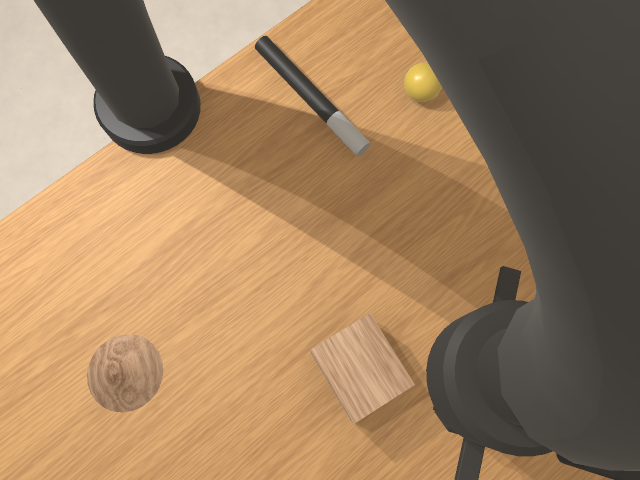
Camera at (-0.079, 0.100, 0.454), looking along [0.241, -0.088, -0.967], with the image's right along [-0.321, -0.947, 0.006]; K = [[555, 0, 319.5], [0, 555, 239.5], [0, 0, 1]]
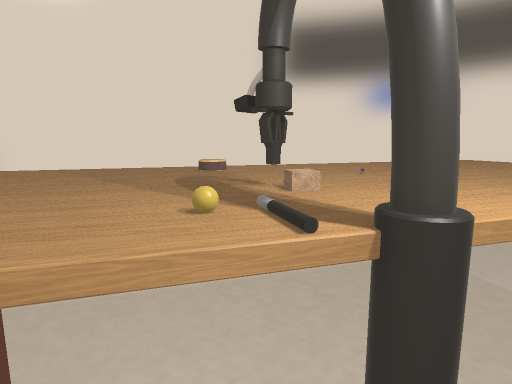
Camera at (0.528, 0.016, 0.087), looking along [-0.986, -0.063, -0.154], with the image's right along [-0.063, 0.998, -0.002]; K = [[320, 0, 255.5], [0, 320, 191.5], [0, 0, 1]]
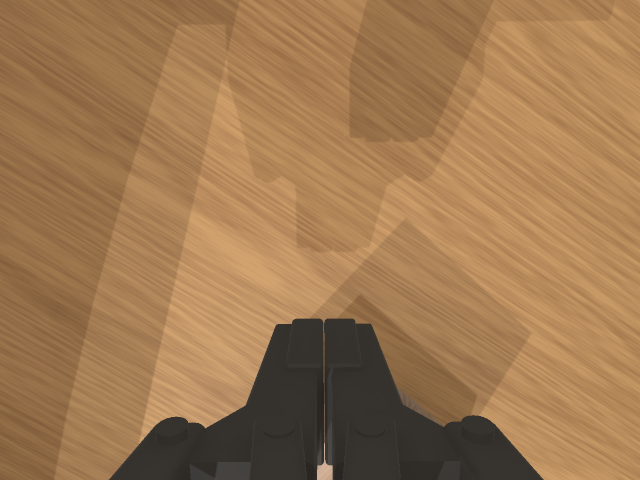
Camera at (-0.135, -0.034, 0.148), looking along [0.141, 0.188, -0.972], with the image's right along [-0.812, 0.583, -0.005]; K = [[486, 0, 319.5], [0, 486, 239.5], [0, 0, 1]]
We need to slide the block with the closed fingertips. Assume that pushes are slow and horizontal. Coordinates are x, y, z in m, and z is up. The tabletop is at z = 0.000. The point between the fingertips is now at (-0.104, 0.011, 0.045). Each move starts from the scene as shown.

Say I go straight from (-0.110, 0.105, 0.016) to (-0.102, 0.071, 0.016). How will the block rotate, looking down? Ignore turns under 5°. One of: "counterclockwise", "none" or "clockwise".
counterclockwise

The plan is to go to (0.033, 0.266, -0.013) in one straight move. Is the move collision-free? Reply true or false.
false

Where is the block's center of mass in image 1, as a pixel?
(360, 367)
